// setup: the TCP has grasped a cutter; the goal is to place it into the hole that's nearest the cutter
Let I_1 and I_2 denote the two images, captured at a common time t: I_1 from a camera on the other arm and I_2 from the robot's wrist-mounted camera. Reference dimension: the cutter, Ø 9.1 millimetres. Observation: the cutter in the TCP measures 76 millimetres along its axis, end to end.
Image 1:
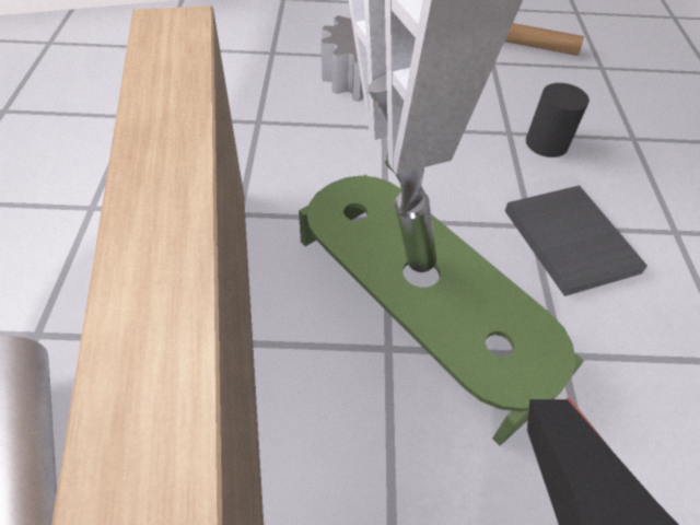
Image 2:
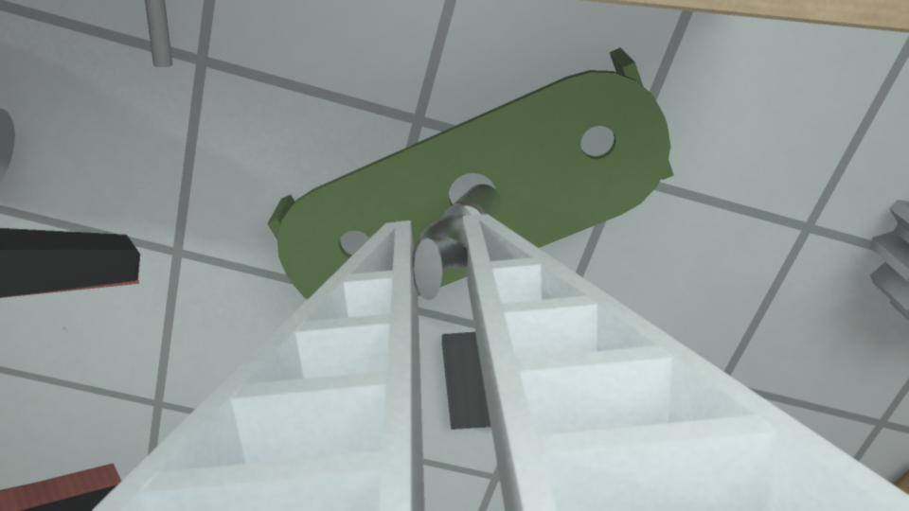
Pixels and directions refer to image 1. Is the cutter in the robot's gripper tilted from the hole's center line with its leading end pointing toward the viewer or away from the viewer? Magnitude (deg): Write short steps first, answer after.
Leading end at (422, 260)
30 mm back along its center line: (413, 210)
If it were straight, that would be at (437, 191)
The difference has a component of 19.8 px toward the viewer
At about 2.65 px/mm, that's 19.8 / 2.65 = 7.5 mm
Its rear end leans asin(7.5 / 30) = 14° that way, so its leading end points away from the viewer
Final answer: Away, 14 degrees
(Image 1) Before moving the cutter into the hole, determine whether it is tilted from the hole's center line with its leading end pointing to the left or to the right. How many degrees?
Right, 10 degrees
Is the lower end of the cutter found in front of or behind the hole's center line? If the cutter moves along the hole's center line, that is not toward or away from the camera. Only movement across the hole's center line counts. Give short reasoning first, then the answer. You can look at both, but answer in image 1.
Image 1: leading end at (422, 260), hole at (421, 272)
Image 2: leading end at (483, 202), hole at (472, 195)
Let g be the gap along the axis, d the offset away from image 1's camera, and s the offset to the right in image 1
s ≈ -0.5 mm
In image 1 it looks 3.5 mm out along the axis: 0.62 g + 0.78 d = 3.5
In image 2 it looks 2.4 mm across the axis (right is positive): 0.85 d - 0.53 s = 2.4
Solving: g = 2.5 mm, d = 2.5 mm
Final answer: Behind
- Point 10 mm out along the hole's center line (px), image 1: (426, 251)
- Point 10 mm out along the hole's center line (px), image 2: (473, 212)
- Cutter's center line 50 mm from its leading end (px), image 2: (454, 237)
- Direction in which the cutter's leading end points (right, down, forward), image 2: [0.14, -0.19, 0.97]
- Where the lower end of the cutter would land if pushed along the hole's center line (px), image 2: (482, 198)
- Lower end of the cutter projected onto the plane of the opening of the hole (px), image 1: (421, 265)
